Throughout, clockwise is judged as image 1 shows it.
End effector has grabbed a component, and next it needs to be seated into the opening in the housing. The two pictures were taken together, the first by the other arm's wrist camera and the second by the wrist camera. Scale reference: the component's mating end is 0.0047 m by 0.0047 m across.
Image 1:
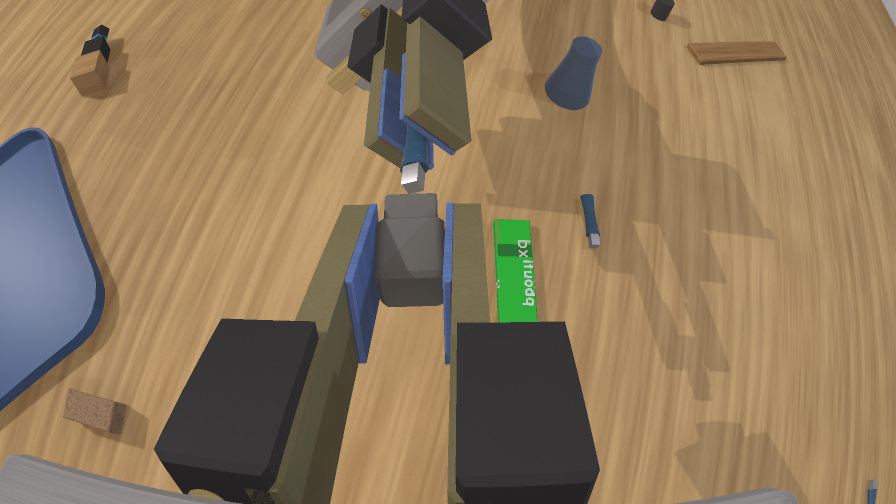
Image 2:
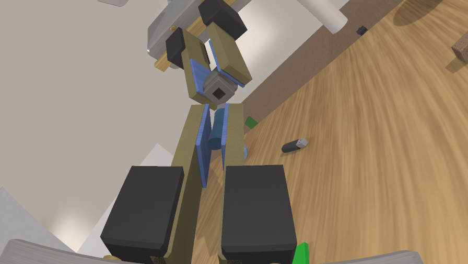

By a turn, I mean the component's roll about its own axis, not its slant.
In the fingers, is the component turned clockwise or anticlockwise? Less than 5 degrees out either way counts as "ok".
Clockwise
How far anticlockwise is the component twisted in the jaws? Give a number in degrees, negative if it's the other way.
-22
